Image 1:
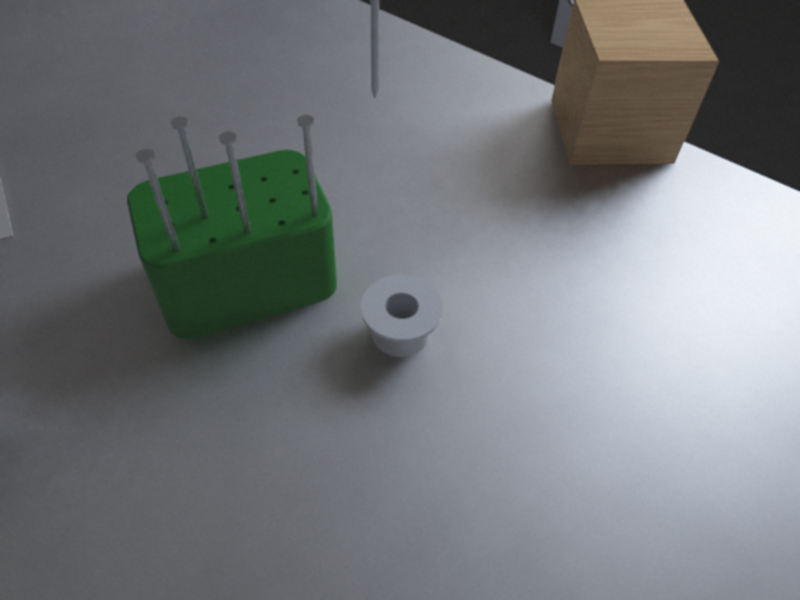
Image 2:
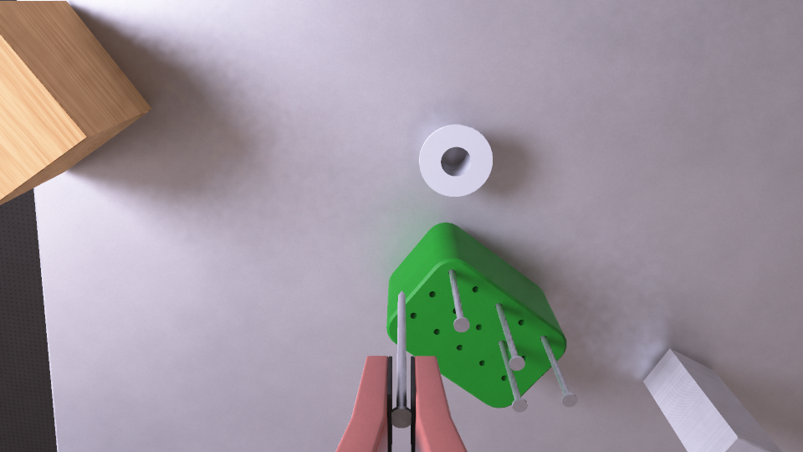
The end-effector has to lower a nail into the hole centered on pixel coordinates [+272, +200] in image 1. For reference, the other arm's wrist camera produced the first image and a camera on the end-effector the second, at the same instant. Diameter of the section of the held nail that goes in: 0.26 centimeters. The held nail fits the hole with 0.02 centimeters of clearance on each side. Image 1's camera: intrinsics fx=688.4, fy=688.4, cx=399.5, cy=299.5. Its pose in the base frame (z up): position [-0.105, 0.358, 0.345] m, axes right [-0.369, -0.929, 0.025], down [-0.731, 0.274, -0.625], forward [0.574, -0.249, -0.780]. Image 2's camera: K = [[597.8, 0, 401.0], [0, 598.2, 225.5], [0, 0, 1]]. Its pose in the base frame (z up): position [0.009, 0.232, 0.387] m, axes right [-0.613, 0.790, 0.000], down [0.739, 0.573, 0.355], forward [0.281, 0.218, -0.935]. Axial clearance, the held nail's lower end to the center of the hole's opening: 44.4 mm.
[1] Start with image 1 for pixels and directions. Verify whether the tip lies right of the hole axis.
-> yes
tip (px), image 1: (374, 98)
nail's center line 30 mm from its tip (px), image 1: (374, 14)
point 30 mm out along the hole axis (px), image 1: (262, 137)
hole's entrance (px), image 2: (456, 311)
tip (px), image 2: (401, 291)
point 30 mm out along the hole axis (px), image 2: (462, 349)
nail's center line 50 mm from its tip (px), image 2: (401, 378)
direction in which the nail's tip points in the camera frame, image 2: [0.00, -0.35, 0.94]
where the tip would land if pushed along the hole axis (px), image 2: (401, 241)
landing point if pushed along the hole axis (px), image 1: (375, 195)
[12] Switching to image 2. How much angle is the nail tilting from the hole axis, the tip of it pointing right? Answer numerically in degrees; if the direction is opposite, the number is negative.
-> 0
